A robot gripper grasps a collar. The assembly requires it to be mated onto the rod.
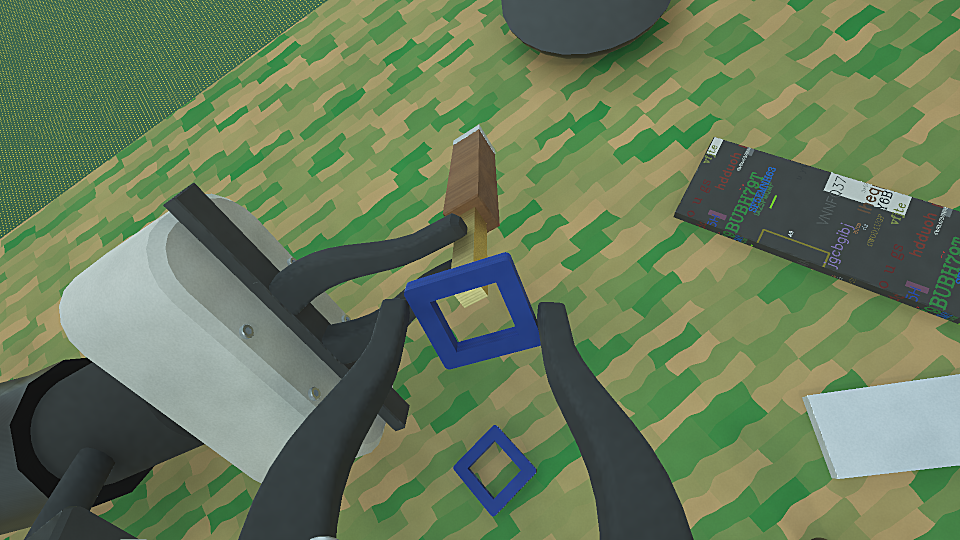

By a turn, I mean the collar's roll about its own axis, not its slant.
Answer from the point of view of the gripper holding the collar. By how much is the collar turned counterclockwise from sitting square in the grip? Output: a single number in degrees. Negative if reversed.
22
